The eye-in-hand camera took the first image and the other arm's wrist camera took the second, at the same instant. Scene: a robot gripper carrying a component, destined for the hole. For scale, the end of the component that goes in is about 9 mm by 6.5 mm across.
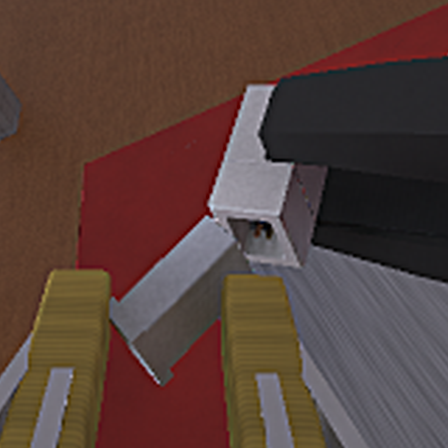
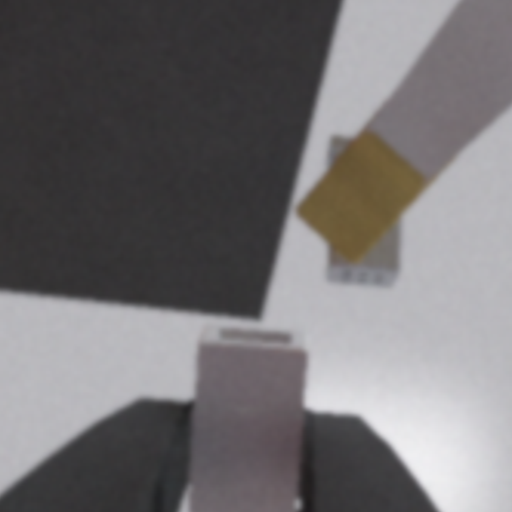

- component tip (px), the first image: (232, 245)
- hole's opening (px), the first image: (256, 238)
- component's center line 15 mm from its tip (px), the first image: (149, 329)
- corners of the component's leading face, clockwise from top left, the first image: (207, 212), (237, 238), (258, 278), (228, 252)
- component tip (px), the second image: (362, 277)
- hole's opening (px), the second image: (255, 335)
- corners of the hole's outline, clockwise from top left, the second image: (219, 327), (293, 332), (292, 344), (215, 339)
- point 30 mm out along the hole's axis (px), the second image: (271, 104)
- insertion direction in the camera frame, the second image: [-0.06, 0.96, 0.26]
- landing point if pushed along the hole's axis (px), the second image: (356, 348)
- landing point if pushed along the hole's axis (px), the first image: (250, 187)
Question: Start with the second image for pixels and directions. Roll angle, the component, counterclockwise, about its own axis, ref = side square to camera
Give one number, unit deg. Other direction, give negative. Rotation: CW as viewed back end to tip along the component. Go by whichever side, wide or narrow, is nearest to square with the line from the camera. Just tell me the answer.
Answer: 5
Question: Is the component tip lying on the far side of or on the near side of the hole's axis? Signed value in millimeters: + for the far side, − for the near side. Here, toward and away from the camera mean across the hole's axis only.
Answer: -3
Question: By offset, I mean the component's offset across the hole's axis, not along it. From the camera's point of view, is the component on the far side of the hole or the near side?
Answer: The near side
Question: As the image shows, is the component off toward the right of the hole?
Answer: Yes
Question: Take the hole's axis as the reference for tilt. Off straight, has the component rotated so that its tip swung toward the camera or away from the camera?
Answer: Toward the camera
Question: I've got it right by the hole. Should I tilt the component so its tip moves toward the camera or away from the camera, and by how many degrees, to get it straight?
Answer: Tip away from the camera, 31°
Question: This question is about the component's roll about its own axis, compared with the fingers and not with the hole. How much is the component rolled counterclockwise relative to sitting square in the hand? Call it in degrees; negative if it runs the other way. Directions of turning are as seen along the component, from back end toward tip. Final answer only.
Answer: 32
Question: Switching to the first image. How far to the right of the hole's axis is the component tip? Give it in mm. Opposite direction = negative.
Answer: -3
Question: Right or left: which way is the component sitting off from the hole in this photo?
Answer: left
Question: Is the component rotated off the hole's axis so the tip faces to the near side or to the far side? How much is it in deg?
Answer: near side, 15°
